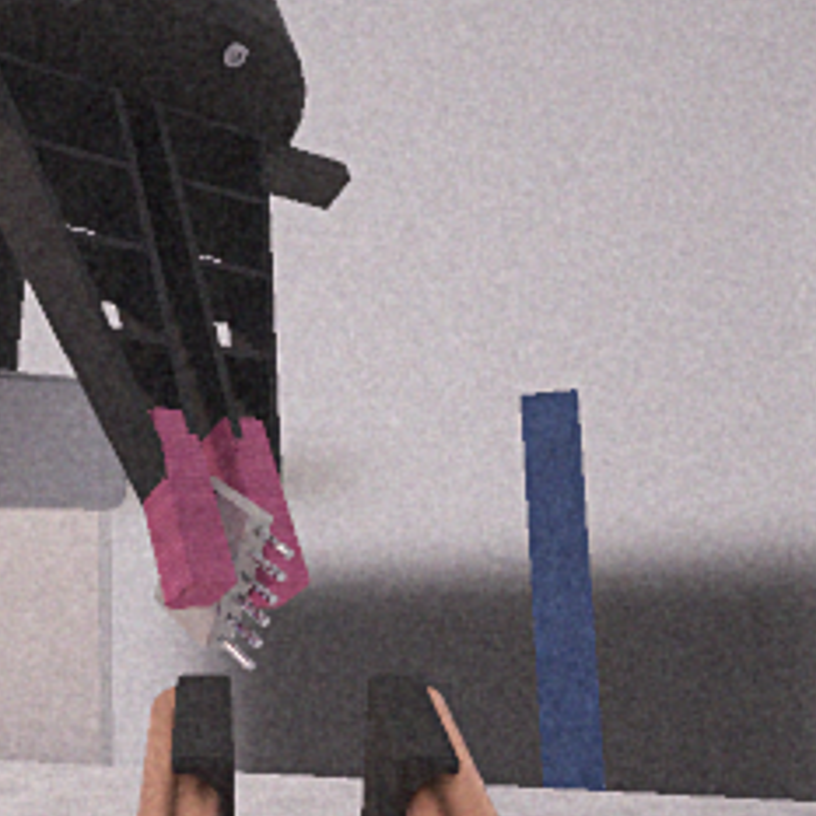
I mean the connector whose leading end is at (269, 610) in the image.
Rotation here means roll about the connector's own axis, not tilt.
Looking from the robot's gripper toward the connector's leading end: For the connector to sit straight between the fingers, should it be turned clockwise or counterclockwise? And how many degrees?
5° clockwise
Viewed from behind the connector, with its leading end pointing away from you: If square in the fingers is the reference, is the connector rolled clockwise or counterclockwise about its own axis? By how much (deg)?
5° counterclockwise
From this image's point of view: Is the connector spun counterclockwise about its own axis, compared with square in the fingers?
no
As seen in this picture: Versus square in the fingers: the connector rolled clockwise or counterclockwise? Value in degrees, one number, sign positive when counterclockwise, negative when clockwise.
-5
